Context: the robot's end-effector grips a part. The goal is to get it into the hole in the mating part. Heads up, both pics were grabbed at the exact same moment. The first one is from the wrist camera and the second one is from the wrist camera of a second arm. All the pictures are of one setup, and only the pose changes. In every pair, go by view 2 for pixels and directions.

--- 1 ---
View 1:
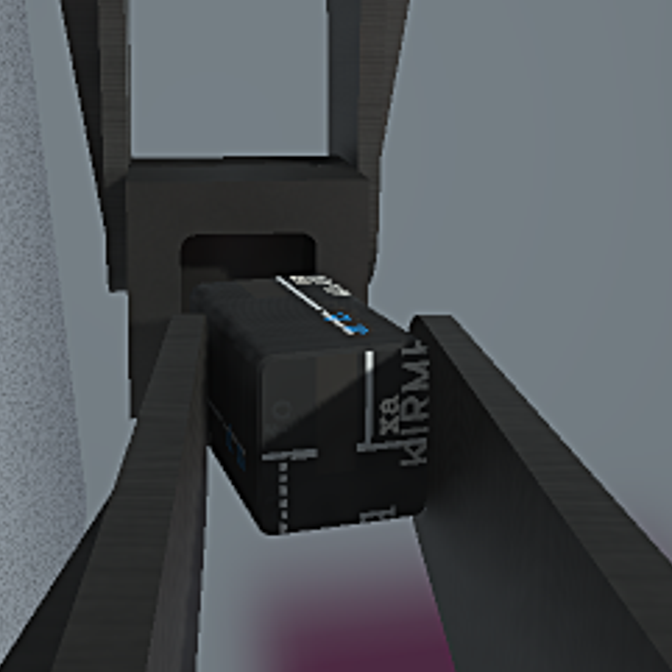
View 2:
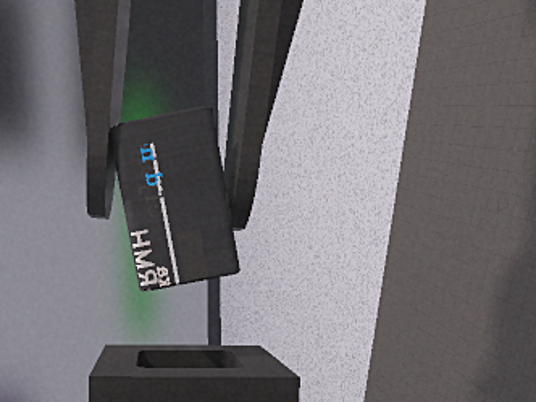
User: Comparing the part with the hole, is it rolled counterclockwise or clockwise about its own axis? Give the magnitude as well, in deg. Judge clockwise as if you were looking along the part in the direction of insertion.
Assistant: 0.0°
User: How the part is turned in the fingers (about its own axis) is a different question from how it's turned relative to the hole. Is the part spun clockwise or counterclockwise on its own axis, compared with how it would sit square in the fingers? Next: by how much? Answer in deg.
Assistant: Counterclockwise, 0.3°
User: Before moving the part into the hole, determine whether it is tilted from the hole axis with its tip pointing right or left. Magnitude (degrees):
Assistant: Right, 10.9°
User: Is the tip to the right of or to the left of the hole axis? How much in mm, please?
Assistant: 0 mm
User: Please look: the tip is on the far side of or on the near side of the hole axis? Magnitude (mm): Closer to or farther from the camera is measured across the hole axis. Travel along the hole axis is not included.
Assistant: Far side, 2 mm

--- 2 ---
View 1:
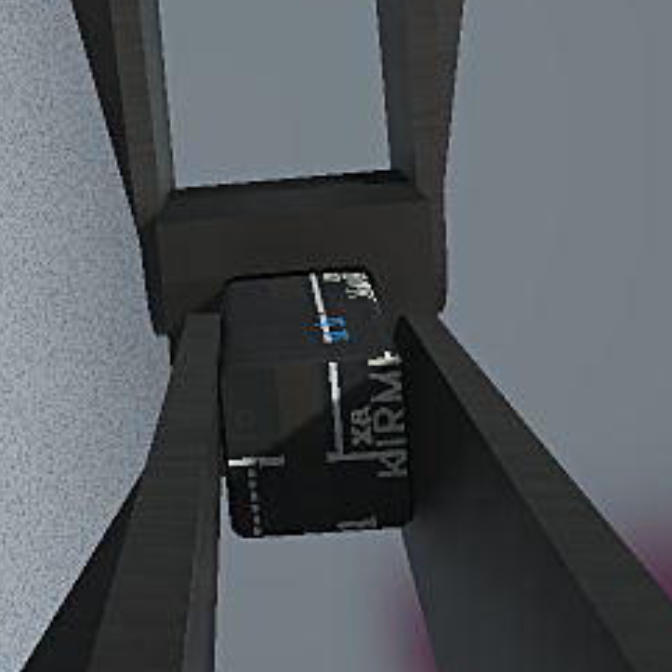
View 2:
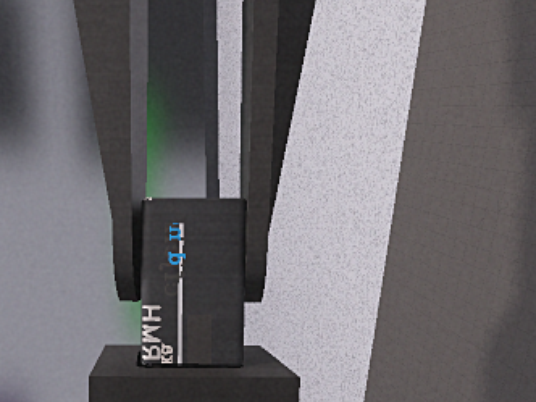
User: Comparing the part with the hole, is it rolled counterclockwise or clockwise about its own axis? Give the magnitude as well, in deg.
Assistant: 0.0°
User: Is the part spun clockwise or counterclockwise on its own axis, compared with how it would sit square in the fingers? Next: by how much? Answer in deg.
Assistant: Counterclockwise, 5.2°
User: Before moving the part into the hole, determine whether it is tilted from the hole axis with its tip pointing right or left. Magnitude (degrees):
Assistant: Left, 0.2°
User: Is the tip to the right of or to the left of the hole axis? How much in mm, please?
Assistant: 0 mm
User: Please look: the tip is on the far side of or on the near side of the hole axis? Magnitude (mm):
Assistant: 0 mm

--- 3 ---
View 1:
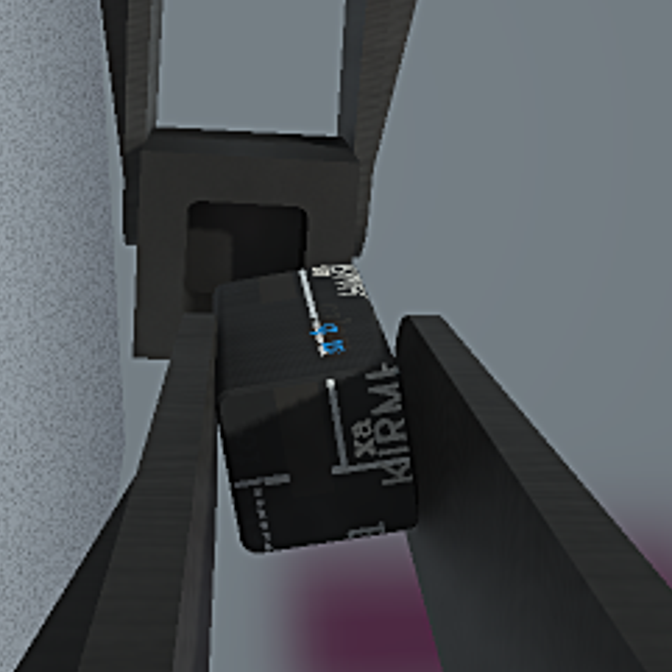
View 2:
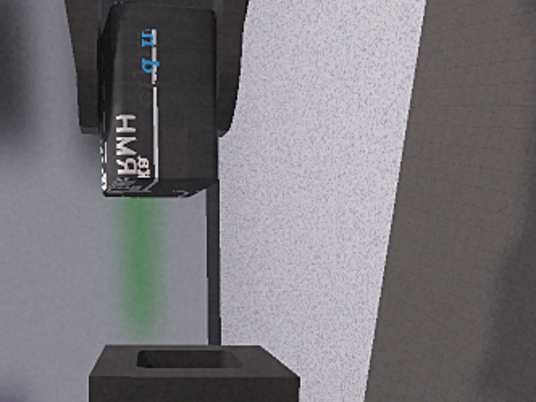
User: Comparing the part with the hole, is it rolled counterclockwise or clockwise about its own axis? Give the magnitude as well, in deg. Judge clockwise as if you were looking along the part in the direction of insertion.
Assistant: Counterclockwise, 13.1°
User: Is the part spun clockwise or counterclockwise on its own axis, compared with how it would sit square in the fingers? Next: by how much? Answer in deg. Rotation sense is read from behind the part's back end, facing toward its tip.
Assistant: Counterclockwise, 9.6°
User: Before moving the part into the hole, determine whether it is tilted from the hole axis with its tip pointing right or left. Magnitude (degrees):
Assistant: Right, 1.4°
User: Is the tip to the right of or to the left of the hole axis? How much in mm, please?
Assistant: Left, 5 mm

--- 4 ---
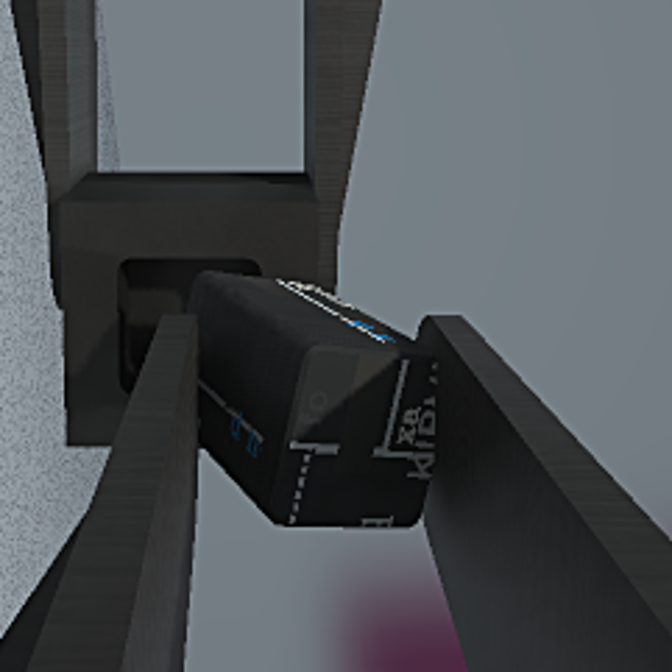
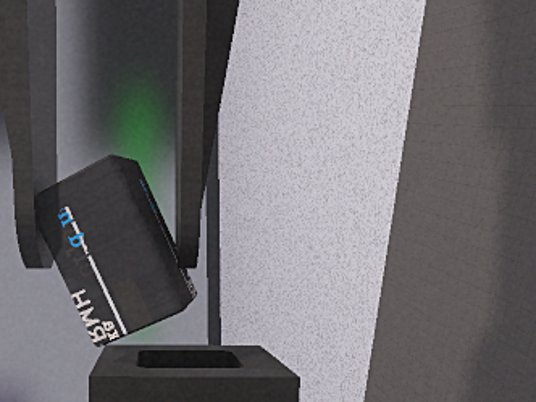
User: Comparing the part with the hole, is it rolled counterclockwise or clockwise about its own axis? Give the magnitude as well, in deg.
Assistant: Clockwise, 13.9°
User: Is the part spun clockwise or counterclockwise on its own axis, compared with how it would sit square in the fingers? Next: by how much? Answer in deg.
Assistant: Clockwise, 14.0°
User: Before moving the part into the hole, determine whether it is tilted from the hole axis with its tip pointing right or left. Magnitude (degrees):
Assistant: Right, 24.9°
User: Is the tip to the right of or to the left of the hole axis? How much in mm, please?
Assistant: Left, 7 mm

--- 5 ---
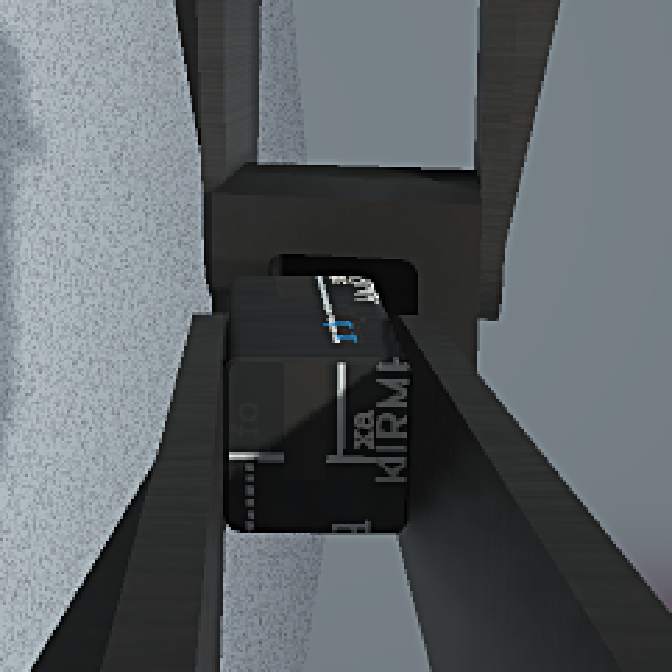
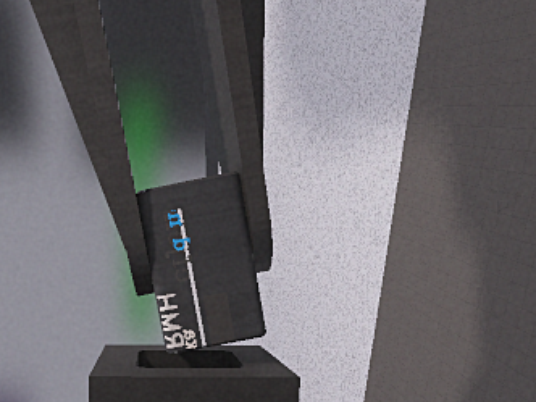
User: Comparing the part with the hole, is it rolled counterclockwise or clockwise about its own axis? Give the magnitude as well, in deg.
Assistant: 0.0°
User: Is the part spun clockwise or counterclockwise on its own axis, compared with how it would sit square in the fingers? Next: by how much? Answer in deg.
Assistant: 0.0°
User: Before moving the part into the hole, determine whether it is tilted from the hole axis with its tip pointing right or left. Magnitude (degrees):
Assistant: Right, 11.0°
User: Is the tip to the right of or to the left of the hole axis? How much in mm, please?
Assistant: Right, 4 mm
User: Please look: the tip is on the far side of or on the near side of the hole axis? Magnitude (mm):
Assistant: Far side, 2 mm
